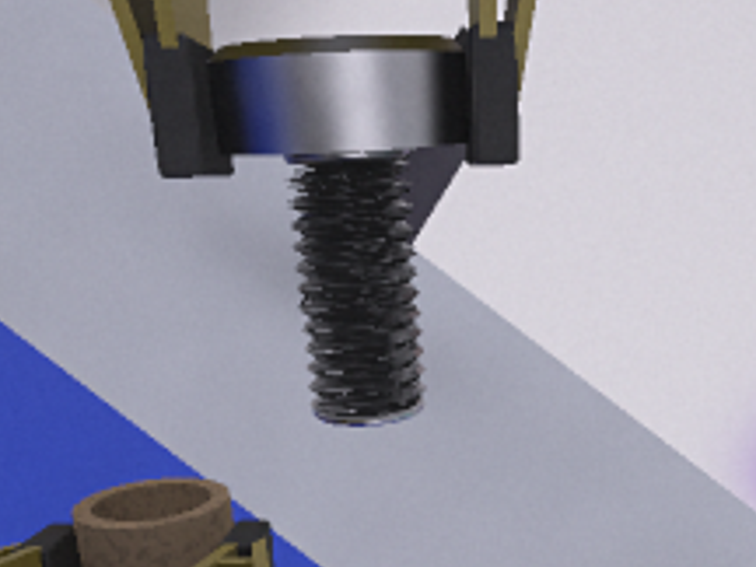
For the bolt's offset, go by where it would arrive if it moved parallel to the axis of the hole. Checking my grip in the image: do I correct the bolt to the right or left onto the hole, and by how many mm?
Left, 31.2 mm
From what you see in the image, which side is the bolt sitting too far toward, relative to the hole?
The right
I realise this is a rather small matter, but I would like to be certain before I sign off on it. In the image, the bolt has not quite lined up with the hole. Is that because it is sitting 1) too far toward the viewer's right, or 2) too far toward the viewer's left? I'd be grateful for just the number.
1
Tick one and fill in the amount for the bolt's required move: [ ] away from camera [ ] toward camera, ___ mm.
Away from camera, 7.8 mm
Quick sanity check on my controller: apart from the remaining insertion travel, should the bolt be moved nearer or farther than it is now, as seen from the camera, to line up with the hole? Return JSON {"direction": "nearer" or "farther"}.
{"direction": "farther"}
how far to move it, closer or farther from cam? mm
farther, 7.8 mm
